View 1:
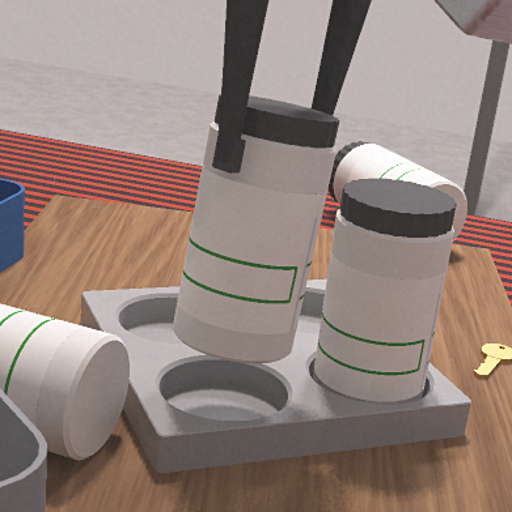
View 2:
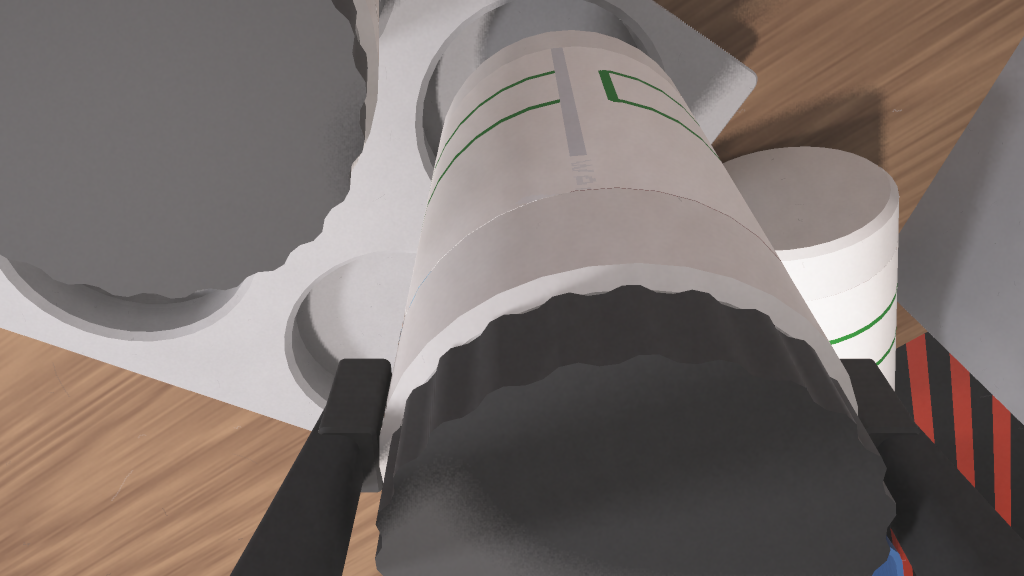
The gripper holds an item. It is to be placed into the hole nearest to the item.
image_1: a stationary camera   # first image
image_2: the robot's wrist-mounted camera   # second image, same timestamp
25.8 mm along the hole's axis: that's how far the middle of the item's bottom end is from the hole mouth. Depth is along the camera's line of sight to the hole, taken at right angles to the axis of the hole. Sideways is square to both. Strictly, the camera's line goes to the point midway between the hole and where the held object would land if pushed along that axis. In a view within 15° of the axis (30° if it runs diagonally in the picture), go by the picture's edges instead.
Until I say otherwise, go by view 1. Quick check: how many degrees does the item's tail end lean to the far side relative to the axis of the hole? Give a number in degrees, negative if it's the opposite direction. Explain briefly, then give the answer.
If it were straight, the item would be seen about 64° from end-on
It's seen about 71° from end-on
Its tail end leans 71 - 64 = 7° to the far side, so its leading end points to the near side
So: 7
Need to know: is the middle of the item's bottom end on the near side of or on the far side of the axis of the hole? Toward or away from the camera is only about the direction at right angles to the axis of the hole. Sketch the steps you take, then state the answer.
View 1: leading end at [231, 341], hole at [224, 385]
View 2: leading end at [564, 155], hole at [544, 124]
Let g be the gap along the axis, d the offset away from view 1's camera, and s the offset to the right in view 1
s ≈ 1.4 mm
In view 1 it looks 22.2 mm out along the axis: 0.88 g + 0.47 d = 22.2
In view 2 it looks 0.9 mm across the axis (right is positive): -0.99 d - 0.15 s = 0.9
Solving: g = 25.8 mm, d = -1.1 mm
So: Near side
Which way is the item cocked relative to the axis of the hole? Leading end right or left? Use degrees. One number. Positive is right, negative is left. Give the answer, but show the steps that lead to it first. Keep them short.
Leading end at [231, 341]
50 mm back along its center line: [251, 244]
If it were straight, that would be at [241, 246]
The difference has a component of 9.6 px right
At about 2.11 px/mm, that's 9.6 / 2.11 = 4.5 mm
Its tail end leans asin(4.5 / 50) = 5° that way, so its leading end points left
So: -5
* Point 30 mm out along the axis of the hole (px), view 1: [229, 332]
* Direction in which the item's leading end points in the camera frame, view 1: [-0.20, 0.93, 0.29]
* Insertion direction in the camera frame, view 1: [-0.11, 0.91, 0.40]
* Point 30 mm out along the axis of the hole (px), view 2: [567, 169]
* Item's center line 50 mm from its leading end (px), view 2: [582, 260]
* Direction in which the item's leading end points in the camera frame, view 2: [0.00, -0.53, 0.85]
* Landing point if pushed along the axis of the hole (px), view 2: [545, 117]
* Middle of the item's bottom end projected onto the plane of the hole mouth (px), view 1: [226, 387]
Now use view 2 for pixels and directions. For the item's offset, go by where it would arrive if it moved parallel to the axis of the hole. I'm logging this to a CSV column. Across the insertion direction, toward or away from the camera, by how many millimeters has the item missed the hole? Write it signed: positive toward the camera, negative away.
1.5
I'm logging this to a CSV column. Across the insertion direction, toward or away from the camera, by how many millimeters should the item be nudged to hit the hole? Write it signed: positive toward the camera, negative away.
-1.5
